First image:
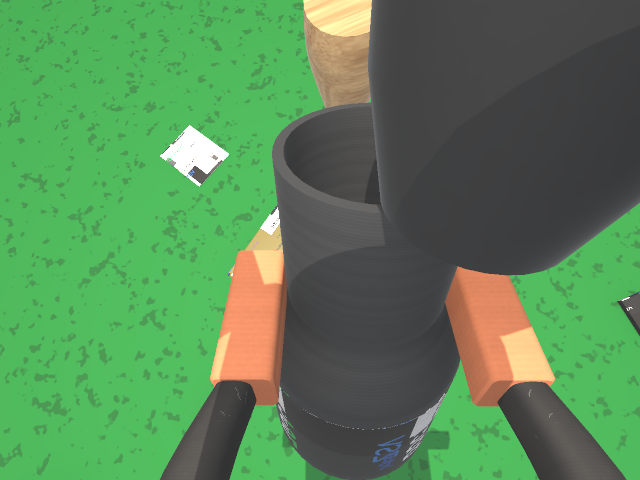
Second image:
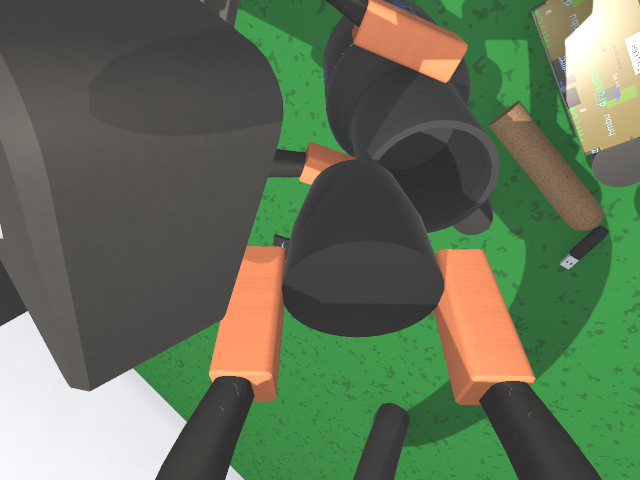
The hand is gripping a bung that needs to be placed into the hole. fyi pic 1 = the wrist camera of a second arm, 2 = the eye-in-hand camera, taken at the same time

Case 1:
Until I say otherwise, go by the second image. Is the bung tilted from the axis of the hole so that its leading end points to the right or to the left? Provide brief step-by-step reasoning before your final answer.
Leading end at (353, 197)
30 mm back along its center line: (360, 283)
If it were straight, that would be at (364, 279)
The difference has a component of 5.6 px to the left
At about 4.49 px/mm, that's 5.6 / 4.49 = 1.2 mm
Its tail end leans asin(1.2 / 30) = 2° that way, so its leading end points to the right
Final answer: Right

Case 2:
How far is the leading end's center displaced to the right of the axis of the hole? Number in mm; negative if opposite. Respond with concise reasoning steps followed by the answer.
Leading end at (353, 197), hole at (428, 184)
Gap along the axis ≈ 1.0 mm
Pushed straight in, it lands at (353, 195)
Its miss has a component of 75.9 px to the left
Scale that way ≈ 3.7 px/mm
Offset = 75.9 / 3.7 = 20.5 mm
Final answer: -20.5

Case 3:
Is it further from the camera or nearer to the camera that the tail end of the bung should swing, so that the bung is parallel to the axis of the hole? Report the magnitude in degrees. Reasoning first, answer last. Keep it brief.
Leading end at (353, 197)
30 mm back along its center line: (360, 283)
If it were straight, that would be at (364, 279)
The difference has a component of 2.8 px further from the camera
At about 2.96 px/mm, that's 2.8 / 2.96 = 0.9 mm
Its tail end leans asin(0.9 / 30) = 2° that way, so its leading end points nearer to the camera
Final answer: Nearer, 2°
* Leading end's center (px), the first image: (473, 205)
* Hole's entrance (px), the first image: (379, 146)
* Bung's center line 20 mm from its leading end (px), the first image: (542, 40)
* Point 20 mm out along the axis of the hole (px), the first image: (394, 10)
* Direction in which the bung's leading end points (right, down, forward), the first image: [-0.03, 0.71, 0.70]
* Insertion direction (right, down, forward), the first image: [0.02, 0.72, 0.69]
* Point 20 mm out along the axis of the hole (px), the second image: (448, 233)
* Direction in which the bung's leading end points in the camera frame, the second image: [0.02, -0.73, 0.68]
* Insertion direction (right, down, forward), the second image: [-0.01, -0.70, 0.71]
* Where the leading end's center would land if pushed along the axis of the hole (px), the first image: (471, 211)
